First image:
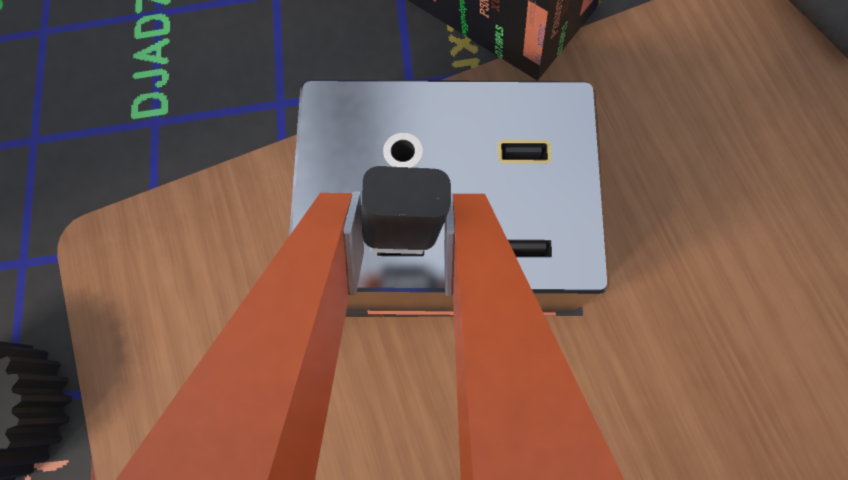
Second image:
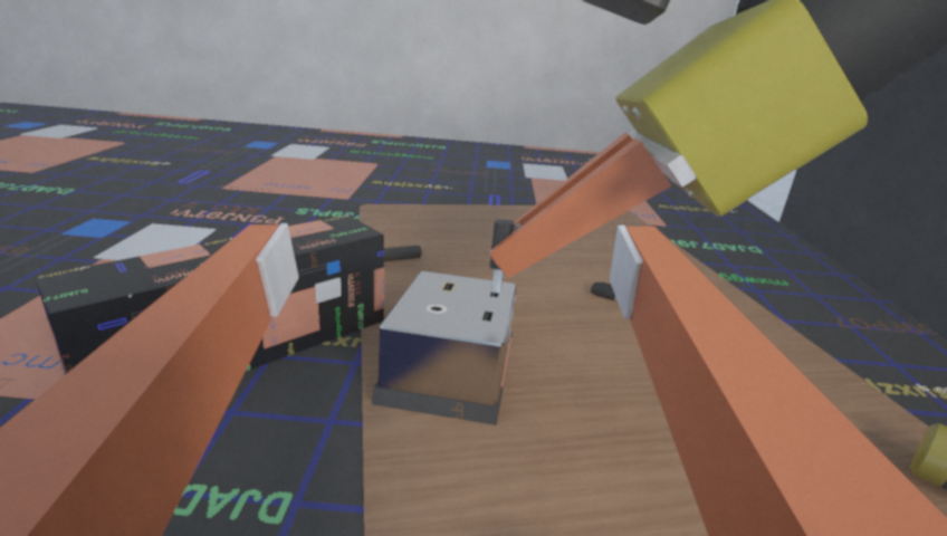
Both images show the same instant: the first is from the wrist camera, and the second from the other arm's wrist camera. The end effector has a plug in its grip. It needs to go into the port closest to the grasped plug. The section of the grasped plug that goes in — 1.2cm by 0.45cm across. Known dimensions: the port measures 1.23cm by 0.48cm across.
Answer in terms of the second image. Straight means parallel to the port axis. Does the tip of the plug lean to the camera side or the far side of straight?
It leans to the camera side, by 6.1°.

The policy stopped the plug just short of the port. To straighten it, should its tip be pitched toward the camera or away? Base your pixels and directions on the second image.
Its tip should be pitched away from the camera.

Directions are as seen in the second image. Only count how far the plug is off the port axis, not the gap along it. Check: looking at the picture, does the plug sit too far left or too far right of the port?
Too far right

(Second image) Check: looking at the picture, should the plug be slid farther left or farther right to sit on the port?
Farther left

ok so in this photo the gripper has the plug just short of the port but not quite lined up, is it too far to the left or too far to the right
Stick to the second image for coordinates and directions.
too far to the right
